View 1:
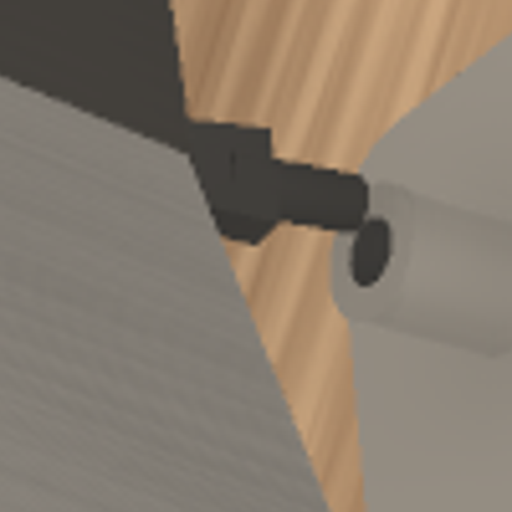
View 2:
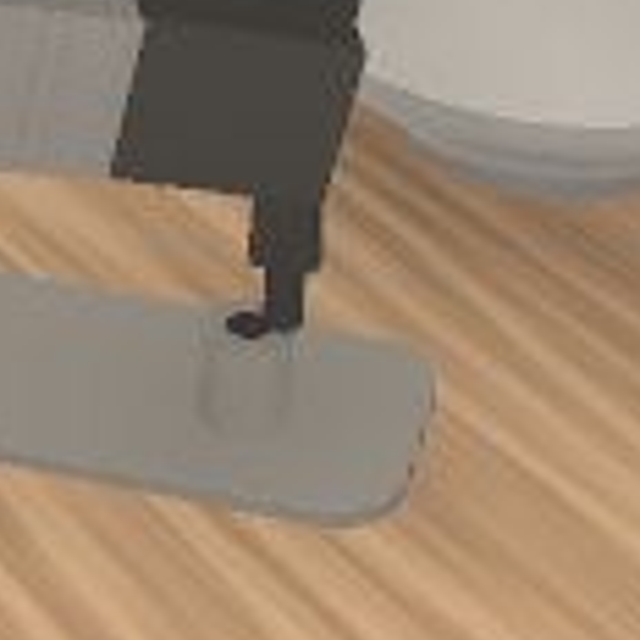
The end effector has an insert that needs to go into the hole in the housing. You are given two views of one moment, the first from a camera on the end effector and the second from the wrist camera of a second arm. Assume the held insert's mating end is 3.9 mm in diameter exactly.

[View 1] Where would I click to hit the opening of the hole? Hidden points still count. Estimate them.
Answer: x=370, y=251
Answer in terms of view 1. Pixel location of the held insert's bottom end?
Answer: x=354, y=204
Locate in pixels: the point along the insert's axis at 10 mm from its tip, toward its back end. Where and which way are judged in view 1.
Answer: x=214, y=177
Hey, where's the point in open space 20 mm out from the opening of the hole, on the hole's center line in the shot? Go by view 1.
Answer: x=98, y=173
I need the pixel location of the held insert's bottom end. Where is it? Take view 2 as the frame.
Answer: x=282, y=323
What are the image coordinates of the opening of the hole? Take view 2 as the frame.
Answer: x=248, y=325
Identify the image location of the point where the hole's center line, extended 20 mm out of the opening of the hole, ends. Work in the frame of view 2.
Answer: x=256, y=144
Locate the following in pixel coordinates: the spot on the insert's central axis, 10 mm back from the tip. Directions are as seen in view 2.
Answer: x=286, y=228
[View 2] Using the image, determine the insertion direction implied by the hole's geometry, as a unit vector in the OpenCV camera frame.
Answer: [-0.03, 0.86, 0.51]
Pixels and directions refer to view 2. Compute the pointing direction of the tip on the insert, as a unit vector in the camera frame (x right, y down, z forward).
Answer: [-0.02, 0.91, 0.42]
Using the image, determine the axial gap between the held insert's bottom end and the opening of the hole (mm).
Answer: 1 mm
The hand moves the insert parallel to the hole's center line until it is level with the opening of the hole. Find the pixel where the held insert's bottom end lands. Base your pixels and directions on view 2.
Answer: x=282, y=330
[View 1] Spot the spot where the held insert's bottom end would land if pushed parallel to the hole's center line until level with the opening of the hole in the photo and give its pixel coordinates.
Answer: x=364, y=207
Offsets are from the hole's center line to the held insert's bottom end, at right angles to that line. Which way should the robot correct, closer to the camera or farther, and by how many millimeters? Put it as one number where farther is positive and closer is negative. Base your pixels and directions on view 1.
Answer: -2 mm
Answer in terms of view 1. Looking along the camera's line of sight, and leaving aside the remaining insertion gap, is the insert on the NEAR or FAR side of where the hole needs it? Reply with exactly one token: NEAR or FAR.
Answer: FAR
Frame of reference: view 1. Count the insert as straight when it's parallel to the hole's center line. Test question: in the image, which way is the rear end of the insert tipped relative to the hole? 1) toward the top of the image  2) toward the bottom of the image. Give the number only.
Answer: 2
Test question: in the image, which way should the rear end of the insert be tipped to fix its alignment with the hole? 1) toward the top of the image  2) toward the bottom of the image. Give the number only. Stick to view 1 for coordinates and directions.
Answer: 1
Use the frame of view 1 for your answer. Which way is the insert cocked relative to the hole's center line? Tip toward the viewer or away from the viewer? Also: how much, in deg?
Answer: Toward, 4°
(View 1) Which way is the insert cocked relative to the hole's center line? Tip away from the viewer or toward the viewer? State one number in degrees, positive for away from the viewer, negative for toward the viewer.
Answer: -4
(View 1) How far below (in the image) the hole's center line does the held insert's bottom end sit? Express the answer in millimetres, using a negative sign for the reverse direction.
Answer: -3
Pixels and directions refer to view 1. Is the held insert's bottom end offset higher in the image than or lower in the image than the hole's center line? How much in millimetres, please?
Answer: Higher, 3 mm
